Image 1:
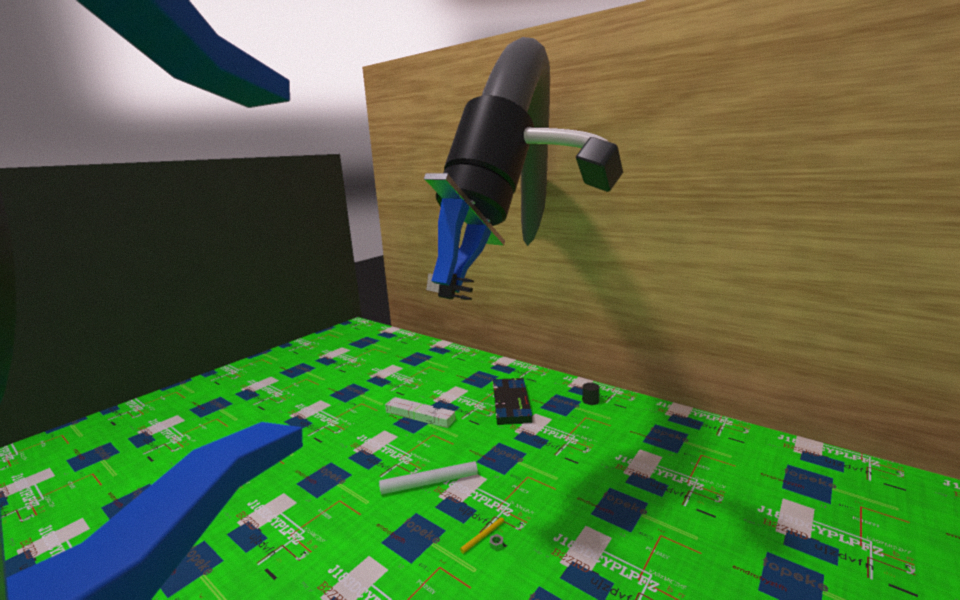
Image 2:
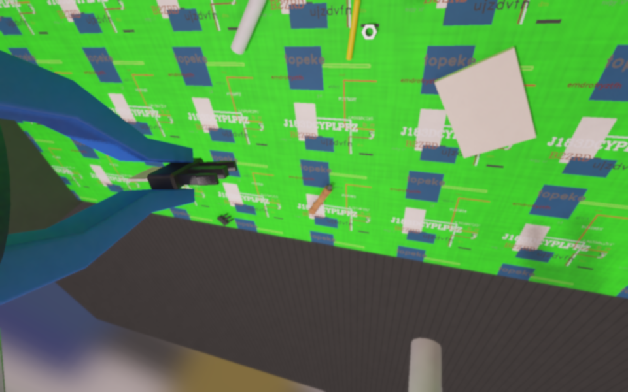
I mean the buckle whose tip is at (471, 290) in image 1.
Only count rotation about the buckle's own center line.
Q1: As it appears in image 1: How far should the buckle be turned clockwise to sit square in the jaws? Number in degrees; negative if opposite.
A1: 22

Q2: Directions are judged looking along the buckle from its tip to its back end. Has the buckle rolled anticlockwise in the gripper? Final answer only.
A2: Yes

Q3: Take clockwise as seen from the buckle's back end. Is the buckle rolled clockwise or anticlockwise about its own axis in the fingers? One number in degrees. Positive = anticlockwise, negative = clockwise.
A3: -22

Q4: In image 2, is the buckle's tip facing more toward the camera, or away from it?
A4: Toward
